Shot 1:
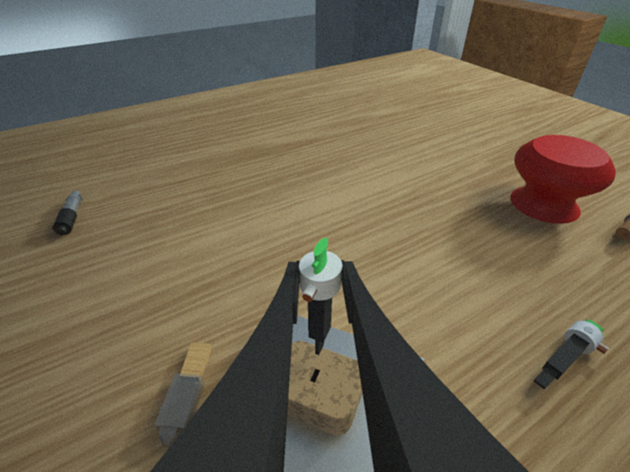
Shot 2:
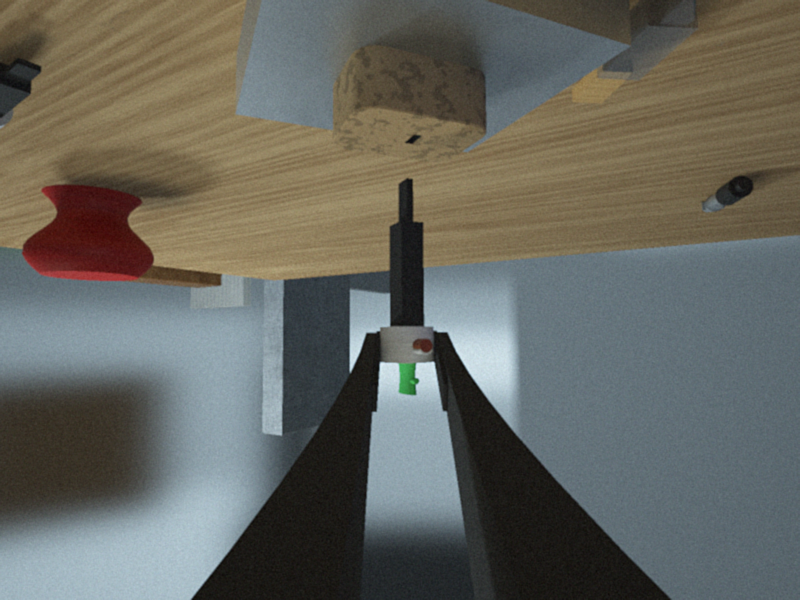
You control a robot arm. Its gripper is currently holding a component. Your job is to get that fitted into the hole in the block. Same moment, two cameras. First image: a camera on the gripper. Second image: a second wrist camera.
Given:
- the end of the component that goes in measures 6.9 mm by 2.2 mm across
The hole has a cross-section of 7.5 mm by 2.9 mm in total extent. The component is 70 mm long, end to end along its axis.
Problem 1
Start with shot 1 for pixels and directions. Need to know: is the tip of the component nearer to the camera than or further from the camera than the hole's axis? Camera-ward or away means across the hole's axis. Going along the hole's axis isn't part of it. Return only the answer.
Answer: further
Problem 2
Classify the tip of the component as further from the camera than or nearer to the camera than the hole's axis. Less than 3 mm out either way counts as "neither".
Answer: further
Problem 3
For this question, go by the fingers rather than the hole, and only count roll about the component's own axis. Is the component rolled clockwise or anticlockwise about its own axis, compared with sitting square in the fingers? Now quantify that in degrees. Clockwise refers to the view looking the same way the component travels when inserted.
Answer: clockwise, 23 deg
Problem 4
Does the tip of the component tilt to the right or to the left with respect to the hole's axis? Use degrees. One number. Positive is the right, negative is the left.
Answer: 0
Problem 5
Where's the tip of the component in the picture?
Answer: (319, 349)
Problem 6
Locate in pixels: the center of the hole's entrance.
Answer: (315, 375)
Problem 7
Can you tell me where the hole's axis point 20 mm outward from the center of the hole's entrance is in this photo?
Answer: (315, 353)
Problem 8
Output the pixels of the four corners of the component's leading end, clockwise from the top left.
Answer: (320, 343), (324, 344), (319, 355), (314, 354)
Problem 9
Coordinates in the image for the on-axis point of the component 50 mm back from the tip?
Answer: (320, 281)
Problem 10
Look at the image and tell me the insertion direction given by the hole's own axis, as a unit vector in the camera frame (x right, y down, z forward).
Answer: [0.00, 0.76, 0.65]
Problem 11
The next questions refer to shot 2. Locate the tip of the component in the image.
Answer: (405, 181)
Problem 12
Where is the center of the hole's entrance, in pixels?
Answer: (413, 139)
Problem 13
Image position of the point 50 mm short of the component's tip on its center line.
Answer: (406, 332)
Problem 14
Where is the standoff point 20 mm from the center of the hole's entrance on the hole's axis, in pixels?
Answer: (413, 201)
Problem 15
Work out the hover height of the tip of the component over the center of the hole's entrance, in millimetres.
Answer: 11.1 mm
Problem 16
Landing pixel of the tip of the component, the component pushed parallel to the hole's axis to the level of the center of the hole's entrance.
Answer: (405, 148)
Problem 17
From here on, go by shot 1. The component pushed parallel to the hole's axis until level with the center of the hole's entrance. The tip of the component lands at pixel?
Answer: (319, 361)
